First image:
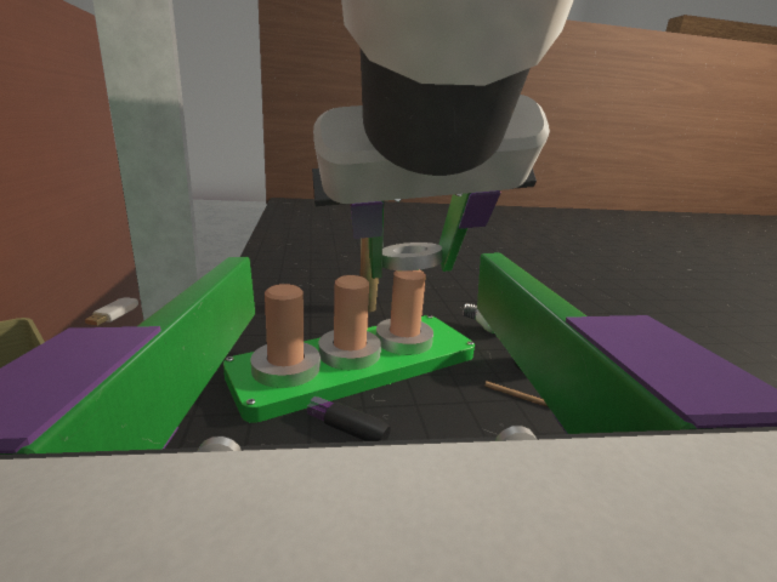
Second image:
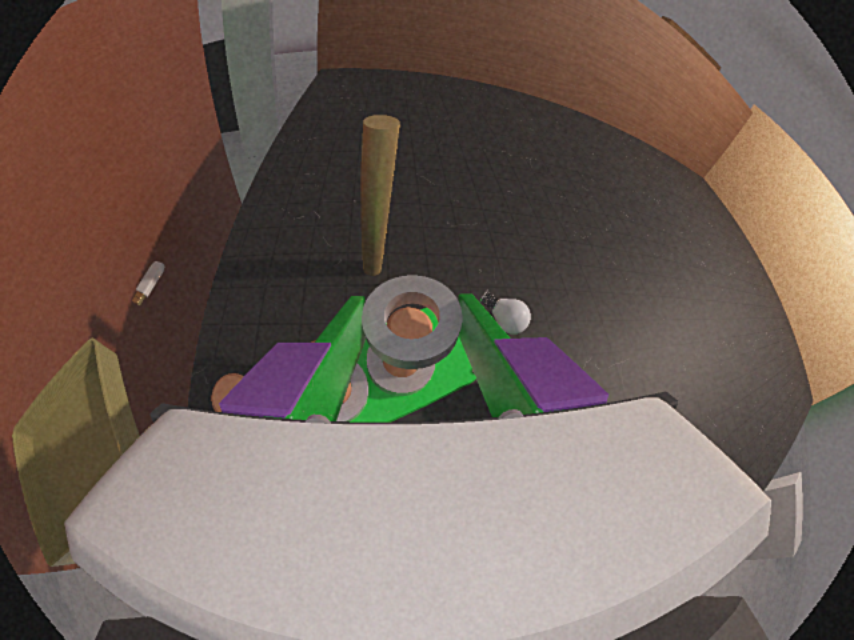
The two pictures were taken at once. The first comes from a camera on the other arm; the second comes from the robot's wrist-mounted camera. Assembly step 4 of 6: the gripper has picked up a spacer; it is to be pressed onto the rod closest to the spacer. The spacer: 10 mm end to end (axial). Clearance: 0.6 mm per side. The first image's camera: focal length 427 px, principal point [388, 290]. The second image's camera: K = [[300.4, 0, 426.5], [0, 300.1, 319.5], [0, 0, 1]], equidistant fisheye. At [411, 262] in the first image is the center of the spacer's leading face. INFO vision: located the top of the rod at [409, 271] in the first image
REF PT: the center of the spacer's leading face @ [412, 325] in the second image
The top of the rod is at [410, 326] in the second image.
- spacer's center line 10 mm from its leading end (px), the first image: [410, 249]
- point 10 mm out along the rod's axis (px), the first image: [410, 260]
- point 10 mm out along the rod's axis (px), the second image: [412, 317]
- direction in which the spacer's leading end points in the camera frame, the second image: [-0.03, 0.52, 0.85]
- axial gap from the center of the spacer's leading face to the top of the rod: 9 mm
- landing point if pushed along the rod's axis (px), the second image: [409, 333]
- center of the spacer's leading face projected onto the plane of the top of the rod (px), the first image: [410, 273]
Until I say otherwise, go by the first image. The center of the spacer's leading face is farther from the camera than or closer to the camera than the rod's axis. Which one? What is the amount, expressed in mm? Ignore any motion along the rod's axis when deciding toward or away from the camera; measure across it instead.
4 mm closer
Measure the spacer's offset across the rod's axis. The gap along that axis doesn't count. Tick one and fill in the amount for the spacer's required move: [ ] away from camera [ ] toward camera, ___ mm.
Away from camera, 4 mm
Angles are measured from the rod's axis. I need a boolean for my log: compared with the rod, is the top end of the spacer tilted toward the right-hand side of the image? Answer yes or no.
no
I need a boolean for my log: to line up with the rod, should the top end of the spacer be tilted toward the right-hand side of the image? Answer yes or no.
yes
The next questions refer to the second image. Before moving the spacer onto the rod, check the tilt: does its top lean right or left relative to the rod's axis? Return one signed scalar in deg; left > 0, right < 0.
8
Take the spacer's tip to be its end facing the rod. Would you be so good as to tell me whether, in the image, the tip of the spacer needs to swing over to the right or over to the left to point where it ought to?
It needs to swing 8° over to the left.
